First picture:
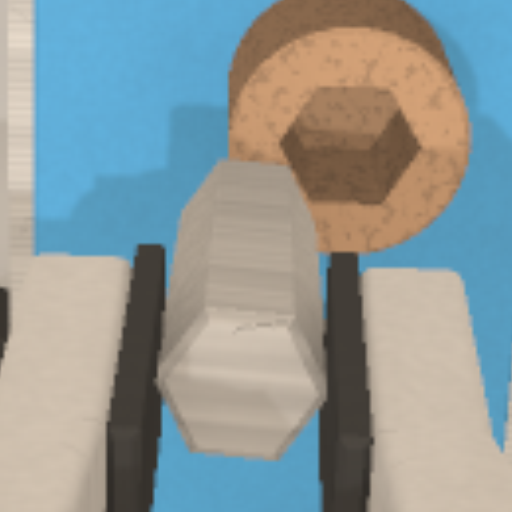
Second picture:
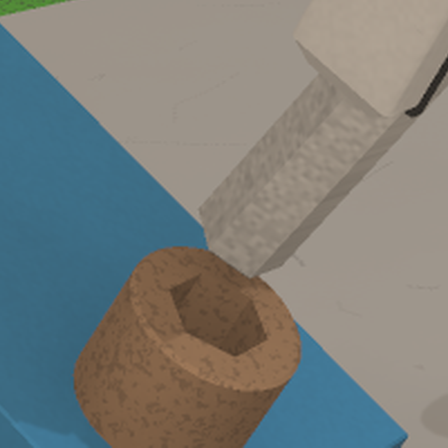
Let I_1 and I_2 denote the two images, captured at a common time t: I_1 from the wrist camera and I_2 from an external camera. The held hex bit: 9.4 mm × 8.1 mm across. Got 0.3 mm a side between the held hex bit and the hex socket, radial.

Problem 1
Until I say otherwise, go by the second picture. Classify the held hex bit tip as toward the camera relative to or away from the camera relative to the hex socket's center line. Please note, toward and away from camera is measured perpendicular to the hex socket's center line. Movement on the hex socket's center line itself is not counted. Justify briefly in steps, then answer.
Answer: The second picture: tip at [236, 241], hex socket at [218, 314]
The first picture: tip at [248, 216], hex socket at [350, 145]
Let g be the gap along the axis, d the offset away from the second picture's camera, and s the offset to the right in the second picture
s ≈ -2.3 mm
In the second picture it looks 6.4 mm out along the axis: 0.8 g + 0.61 d = 6.4
In the first picture it looks -7.9 mm across the axis (right is positive): -1.0 d - 0.09 s = -7.9
Solving: g = 1.8 mm, d = 8.1 mm
Answer: Away

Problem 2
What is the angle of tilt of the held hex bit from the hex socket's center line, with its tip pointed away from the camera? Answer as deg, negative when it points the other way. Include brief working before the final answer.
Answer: If it were straight, the held hex bit would be seen about 54° from end-on
It's seen about 54° from end-on
Its back end leans 54 - 54 = 0°
Answer: 0

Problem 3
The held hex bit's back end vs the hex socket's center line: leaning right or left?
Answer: Right

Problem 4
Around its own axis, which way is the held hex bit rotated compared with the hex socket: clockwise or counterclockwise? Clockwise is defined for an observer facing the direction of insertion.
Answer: Clockwise
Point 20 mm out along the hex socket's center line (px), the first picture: [372, 261]
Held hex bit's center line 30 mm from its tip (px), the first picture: [242, 363]
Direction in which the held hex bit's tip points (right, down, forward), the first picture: [0.00, -0.23, 0.97]
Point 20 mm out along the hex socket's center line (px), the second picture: [322, 158]
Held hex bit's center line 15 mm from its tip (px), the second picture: [328, 139]
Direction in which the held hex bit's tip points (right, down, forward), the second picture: [-0.58, 0.67, 0.47]
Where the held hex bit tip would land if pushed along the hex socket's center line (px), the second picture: [227, 255]
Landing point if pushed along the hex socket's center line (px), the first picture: [248, 206]
